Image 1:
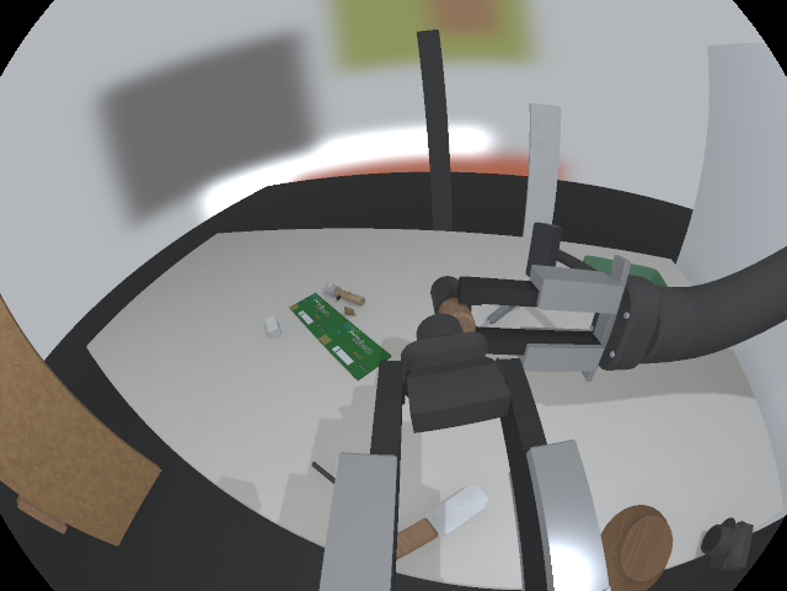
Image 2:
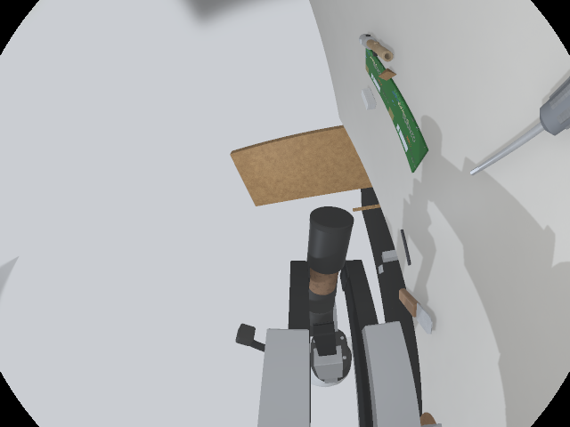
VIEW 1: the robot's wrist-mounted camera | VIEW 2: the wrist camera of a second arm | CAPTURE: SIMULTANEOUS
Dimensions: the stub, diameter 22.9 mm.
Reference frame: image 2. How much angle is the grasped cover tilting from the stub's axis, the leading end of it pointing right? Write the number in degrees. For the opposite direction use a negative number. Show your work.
Leading end at [321, 276]
50 mm back along its center line: [320, 310]
If it were straight, that would be at [315, 307]
The difference has a component of 5.0 px right
At about 0.95 px/mm, that's 5.0 / 0.95 = 5.3 mm
Its rear end leans asin(5.3 / 50) = 6° that way, so its leading end points left
=> -6

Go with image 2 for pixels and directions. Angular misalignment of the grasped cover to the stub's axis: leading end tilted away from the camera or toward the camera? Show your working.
Leading end at [321, 276]
50 mm back along its center line: [320, 310]
If it were straight, that would be at [315, 307]
The difference has a component of 2.2 px toward the camera
At about 0.76 px/mm, that's 2.2 / 0.76 = 2.9 mm
Its rear end leans asin(2.9 / 50) = 3° that way, so its leading end points away from the camera
=> away

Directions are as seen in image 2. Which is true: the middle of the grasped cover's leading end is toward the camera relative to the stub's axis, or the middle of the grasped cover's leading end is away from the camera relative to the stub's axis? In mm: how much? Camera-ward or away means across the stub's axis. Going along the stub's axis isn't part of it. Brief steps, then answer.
Image 2: leading end at [321, 276], stub at [321, 285]
Image 1: leading end at [439, 332], stub at [459, 329]
Let g be the gap along the axis, d the offset away from image 2's camera, and s the offset to the right in image 2
s ≈ -1.6 mm
In image 2 it looks -8.6 mm out along the axis: 0.66 g - 0.75 d - 0.01 s = -8.6
In image 1 it looks -13.0 mm across the axis (right is positive): -0.99 d - 0.16 s = -13.0
Solving: g = 2.2 mm, d = 13.4 mm
=> 13.4 mm away
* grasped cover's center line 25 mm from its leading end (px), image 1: [446, 358]
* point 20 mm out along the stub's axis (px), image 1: [464, 346]
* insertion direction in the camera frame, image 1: [0.05, -0.38, 0.92]
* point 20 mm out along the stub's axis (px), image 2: [318, 300]
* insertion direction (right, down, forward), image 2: [0.00, -0.88, -0.48]
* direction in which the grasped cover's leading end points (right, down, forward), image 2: [-0.09, -0.91, -0.41]
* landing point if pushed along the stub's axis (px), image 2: [321, 274]
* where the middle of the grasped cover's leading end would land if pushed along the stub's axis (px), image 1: [438, 331]
